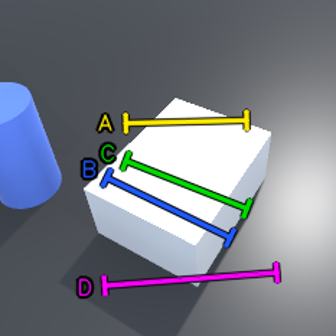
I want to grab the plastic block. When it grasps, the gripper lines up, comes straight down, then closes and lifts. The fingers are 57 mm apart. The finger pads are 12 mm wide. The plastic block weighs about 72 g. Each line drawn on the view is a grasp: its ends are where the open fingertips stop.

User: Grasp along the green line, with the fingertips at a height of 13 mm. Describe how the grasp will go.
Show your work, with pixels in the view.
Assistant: Open fingertips: (125, 160) and (246, 208)
Way in: clear.
The fingers overlap it by 15 mm from their tips.
Width at the pads: 47 mm
Once gripped, the pads press on it head-on.
Weight: about 72 g
Center of mass: (185, 182), 1 mm horizontally from the middle of where it's gripped
The pads can hold that.
Answer: It's held firmly, and lifts cleanly.
